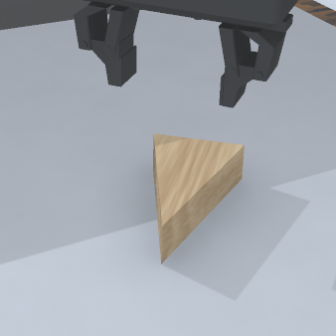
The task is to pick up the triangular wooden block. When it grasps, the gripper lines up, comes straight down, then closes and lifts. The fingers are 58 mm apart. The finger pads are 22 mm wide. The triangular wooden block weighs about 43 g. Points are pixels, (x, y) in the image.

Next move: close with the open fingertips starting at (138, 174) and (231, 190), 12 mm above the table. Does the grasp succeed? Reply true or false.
true
